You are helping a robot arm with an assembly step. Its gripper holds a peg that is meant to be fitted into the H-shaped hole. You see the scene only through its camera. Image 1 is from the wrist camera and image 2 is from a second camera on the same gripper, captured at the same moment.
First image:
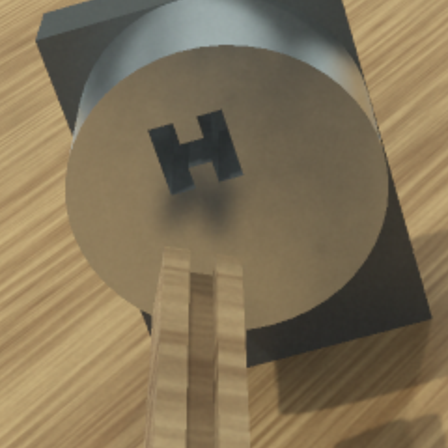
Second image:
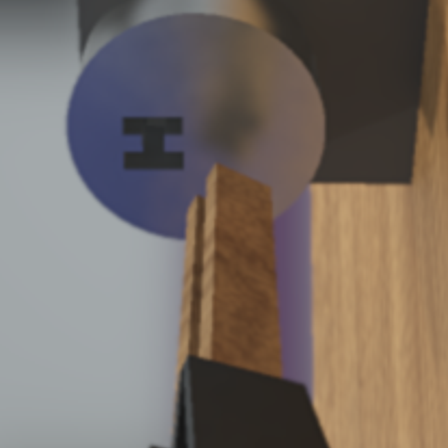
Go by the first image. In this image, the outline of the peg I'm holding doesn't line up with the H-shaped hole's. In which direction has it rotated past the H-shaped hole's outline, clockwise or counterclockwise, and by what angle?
Clockwise, 27°.
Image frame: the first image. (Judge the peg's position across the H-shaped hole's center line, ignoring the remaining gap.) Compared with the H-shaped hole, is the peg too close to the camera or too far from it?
Too far
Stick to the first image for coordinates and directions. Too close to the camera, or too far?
Too far.
